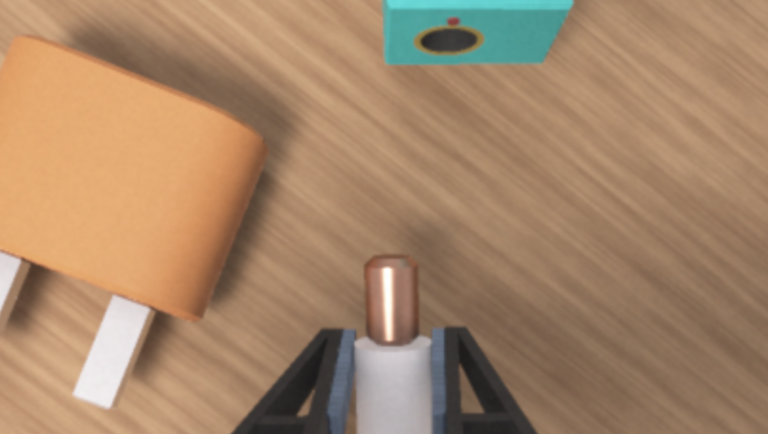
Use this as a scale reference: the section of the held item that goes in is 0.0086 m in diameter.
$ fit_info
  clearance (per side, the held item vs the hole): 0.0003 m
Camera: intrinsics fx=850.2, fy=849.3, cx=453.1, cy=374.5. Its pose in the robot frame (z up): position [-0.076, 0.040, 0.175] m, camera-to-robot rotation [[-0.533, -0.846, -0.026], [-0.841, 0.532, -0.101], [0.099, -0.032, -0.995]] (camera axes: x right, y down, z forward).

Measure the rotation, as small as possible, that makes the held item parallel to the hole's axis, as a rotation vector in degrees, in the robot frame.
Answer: [9, 15, 0]
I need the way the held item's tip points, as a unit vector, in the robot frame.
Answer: [0.83, -0.48, 0.30]
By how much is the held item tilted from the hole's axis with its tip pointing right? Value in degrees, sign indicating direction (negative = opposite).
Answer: 1
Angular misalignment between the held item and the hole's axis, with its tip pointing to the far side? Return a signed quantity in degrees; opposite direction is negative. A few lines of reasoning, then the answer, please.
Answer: If it were straight, the held item would be seen about 80° from end-on
It's seen about 98° from end-on
Its tail end leans 98 - 80 = 18° to the far side, so its tip points to the near side
=> -18
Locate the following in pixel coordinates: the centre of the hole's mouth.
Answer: (448, 40)
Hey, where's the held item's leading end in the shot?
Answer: (390, 256)
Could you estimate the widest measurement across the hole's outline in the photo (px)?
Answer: 58 px
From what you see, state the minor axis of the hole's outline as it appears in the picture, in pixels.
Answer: 24 px
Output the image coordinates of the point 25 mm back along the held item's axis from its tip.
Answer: (395, 406)
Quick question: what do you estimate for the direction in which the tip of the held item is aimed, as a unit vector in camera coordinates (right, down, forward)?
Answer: [-0.01, -0.96, -0.27]
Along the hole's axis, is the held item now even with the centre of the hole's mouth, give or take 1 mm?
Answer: no
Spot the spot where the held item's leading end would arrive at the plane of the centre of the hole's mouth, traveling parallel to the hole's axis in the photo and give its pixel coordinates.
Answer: (381, 41)
